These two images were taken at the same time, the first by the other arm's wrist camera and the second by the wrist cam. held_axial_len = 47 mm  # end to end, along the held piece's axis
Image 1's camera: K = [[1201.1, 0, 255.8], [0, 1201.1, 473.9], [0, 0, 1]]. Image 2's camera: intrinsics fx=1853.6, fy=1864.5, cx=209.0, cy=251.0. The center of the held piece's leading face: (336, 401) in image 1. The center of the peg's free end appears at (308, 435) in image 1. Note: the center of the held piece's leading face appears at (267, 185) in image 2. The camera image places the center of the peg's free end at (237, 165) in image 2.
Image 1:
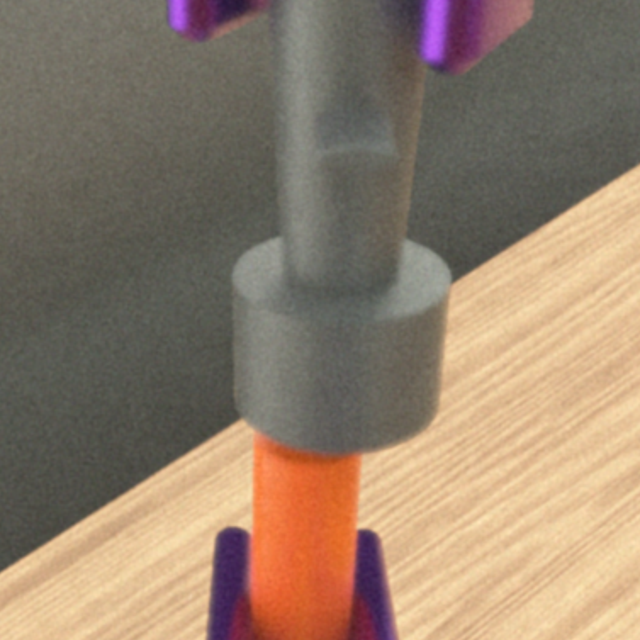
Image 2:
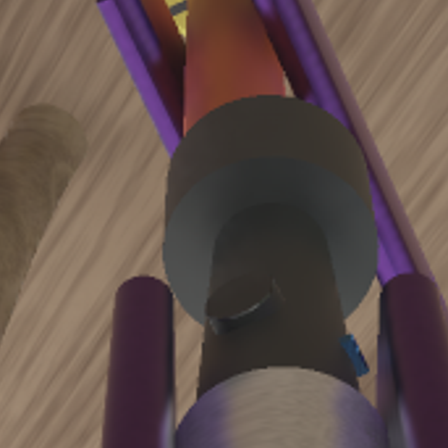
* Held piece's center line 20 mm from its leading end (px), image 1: (347, 90)
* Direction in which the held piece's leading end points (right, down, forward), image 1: [0.01, 0.82, 0.57]
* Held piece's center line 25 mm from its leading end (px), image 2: (278, 402)
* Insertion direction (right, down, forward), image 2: [0.00, -0.45, 0.89]
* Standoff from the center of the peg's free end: 3 mm
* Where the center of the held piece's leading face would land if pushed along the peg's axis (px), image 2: (266, 166)
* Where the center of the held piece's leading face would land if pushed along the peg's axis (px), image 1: (334, 442)

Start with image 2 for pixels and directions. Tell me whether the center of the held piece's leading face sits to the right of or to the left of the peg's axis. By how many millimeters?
Right, 2 mm

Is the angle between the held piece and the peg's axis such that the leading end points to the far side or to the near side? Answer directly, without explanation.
Near side

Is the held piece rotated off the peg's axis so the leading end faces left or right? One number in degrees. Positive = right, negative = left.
0

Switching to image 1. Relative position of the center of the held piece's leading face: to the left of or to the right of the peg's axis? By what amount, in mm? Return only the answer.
Right, 2 mm

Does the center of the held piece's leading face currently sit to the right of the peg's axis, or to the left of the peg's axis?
Right

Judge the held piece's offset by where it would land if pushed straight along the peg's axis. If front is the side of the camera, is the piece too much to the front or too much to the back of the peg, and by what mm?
Too much to the front, 1 mm.

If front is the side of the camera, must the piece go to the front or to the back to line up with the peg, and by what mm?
To the back, 1 mm.
